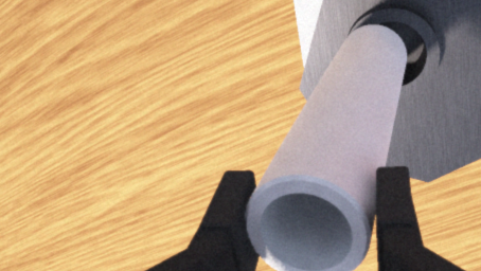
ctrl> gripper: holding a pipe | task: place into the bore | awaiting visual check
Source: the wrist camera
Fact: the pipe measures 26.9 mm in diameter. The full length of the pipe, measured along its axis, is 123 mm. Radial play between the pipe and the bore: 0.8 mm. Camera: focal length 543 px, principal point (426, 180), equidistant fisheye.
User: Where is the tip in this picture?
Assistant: (373, 56)

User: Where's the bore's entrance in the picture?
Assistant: (392, 55)

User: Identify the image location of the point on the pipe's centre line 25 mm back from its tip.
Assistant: (365, 76)

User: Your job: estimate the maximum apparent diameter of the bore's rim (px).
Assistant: 70 px

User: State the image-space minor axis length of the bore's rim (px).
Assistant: 66 px

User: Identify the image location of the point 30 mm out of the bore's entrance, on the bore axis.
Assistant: (392, 79)

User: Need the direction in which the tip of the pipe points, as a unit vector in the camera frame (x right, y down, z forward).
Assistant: [0.03, -0.50, 0.87]

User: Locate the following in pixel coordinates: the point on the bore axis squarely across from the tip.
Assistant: (392, 56)

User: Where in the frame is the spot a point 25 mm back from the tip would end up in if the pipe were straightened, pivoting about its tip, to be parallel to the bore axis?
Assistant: (371, 76)

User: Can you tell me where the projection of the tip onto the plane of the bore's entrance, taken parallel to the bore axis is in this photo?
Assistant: (374, 55)

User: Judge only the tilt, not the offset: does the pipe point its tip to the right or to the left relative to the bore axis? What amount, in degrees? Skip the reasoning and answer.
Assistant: right, 5°

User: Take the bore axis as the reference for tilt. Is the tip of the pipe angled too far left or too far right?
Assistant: Too far right

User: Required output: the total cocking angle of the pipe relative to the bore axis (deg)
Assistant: 5°
